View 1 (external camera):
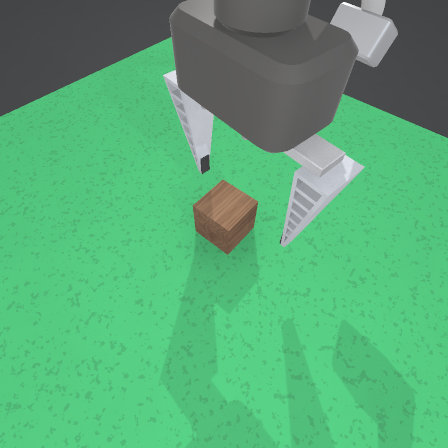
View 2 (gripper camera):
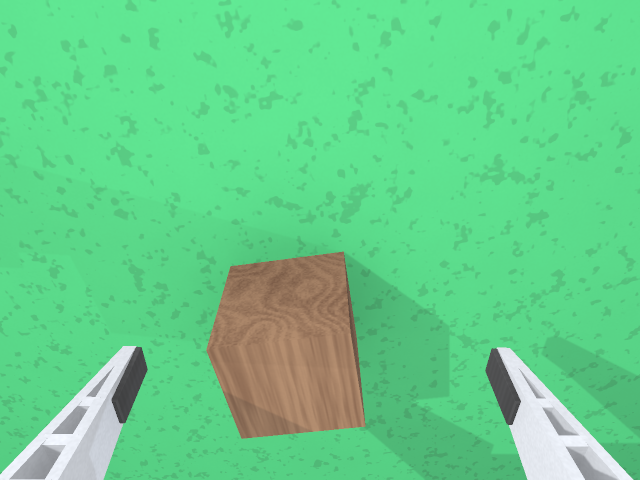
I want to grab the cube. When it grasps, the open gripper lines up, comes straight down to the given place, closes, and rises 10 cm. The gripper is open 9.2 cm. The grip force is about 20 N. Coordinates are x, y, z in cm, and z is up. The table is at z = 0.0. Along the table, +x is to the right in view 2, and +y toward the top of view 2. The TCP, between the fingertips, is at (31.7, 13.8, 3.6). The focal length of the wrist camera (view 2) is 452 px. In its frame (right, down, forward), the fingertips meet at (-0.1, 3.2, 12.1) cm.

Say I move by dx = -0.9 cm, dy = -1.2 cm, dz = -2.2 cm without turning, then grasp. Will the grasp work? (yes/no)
yes

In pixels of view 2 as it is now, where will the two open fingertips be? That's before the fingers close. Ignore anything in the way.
(146, 334) and (431, 335)

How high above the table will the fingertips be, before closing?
1.5 cm

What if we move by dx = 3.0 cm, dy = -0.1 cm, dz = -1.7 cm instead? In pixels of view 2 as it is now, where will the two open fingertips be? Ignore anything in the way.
(264, 317) and (567, 319)
